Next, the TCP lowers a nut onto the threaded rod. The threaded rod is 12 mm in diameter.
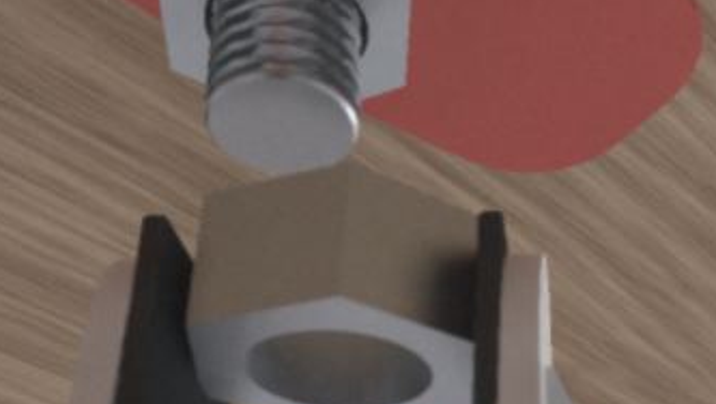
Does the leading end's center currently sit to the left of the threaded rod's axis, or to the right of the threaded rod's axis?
right
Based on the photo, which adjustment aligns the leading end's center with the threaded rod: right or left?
left
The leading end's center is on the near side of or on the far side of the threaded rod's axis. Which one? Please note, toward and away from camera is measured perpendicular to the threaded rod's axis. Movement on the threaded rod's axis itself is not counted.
near side
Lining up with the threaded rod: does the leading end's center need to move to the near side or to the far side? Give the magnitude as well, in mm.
1.5 mm to the far side
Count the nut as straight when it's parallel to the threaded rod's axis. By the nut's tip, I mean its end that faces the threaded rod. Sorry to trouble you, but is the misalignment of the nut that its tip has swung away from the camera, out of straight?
No
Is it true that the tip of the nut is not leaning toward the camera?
No
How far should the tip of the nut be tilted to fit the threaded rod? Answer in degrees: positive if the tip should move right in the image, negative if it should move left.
-3°
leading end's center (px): (349, 245)
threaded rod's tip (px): (282, 128)
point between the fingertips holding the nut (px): (348, 277)
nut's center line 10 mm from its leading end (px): (339, 370)
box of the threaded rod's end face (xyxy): [204, 75, 357, 177]
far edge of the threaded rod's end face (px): (282, 176)
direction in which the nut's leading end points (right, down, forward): [-0.01, -0.92, 0.39]
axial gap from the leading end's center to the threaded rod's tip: 11.7 mm
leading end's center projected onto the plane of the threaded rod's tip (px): (351, 121)
